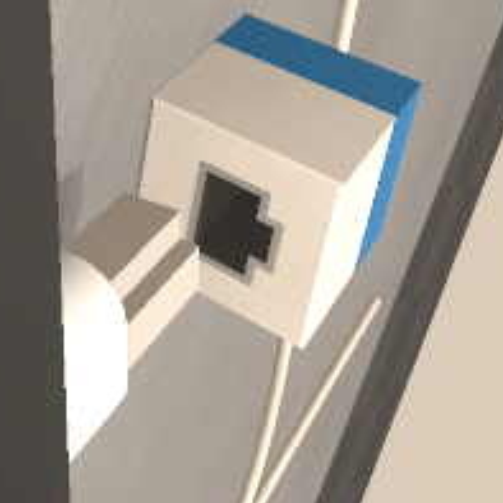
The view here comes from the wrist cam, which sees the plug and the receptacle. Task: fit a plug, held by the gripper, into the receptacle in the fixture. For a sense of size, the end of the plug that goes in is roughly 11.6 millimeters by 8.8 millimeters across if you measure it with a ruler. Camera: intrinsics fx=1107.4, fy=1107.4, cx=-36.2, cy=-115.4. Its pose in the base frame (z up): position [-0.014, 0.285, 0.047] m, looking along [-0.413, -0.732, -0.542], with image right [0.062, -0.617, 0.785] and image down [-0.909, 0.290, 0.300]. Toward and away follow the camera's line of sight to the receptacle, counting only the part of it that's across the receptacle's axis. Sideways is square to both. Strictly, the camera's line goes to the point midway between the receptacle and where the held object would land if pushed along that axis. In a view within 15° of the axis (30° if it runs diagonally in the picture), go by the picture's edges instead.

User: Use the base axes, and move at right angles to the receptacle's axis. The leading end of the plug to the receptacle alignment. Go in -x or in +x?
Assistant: -x

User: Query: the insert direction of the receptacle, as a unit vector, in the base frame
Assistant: [0.00, -1.00, 0.00]

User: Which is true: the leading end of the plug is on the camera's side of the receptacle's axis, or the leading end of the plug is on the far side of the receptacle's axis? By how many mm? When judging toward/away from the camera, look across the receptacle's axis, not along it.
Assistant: camera's side, 5.9 mm

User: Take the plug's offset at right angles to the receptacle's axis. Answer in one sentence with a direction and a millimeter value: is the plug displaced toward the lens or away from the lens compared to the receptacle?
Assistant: It is displaced 5.9 mm toward the lens.

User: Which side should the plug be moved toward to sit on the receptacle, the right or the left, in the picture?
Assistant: right

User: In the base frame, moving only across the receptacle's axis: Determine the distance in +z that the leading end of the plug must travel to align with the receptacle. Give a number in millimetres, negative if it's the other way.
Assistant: 1.4

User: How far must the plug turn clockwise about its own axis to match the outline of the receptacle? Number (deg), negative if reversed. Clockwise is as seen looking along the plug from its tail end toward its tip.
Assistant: 10

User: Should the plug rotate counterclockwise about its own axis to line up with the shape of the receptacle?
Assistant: no

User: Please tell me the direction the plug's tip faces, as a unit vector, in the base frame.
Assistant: [-0.03, -1.00, 0.00]
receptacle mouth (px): [225, 223]
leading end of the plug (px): [153, 247]
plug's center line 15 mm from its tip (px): [77, 326]
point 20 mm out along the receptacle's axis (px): [142, 319]
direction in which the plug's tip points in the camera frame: [0.61, -0.26, 0.74]
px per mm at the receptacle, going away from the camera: 6.2
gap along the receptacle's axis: 17.0 mm
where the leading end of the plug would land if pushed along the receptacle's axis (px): [224, 171]
